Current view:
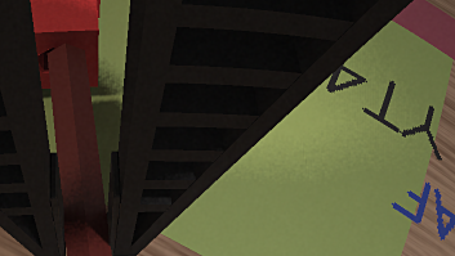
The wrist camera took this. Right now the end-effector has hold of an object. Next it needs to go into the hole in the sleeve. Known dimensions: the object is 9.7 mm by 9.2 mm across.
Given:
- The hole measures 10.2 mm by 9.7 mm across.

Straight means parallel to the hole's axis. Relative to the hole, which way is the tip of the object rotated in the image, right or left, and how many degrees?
Left, 3.9 degrees
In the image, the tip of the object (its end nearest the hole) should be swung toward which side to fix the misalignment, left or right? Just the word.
right
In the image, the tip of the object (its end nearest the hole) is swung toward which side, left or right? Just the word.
left
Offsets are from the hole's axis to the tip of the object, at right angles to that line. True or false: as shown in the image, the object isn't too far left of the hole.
True
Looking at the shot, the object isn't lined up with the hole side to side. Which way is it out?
Right
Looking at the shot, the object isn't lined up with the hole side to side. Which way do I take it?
Left
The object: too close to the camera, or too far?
Too close
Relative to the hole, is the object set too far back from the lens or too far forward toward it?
Too far forward toward the lens, 5.4 mm.
